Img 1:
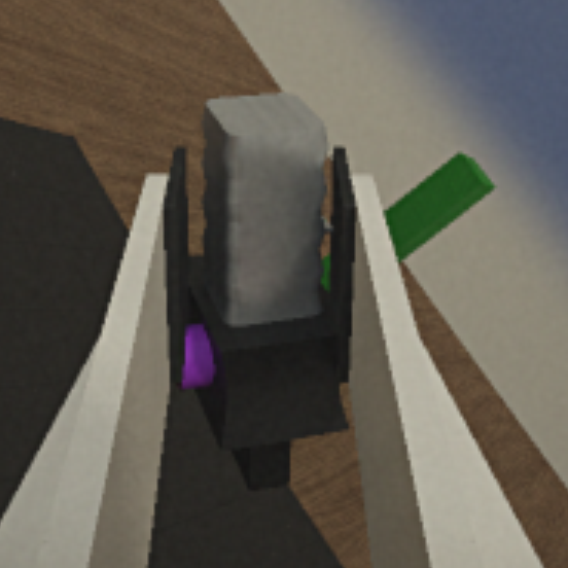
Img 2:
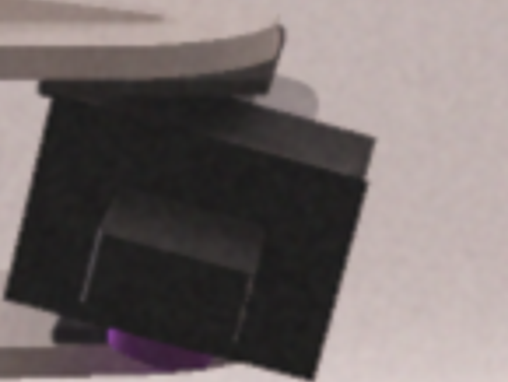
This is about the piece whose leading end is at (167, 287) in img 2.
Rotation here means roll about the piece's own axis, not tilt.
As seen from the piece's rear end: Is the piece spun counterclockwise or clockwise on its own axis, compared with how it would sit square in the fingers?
counterclockwise
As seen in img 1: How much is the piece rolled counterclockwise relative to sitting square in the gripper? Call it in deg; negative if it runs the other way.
16.2
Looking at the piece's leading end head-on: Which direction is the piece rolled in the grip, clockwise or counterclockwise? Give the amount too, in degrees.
16.2 degrees clockwise
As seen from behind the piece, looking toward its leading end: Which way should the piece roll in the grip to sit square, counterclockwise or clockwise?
clockwise
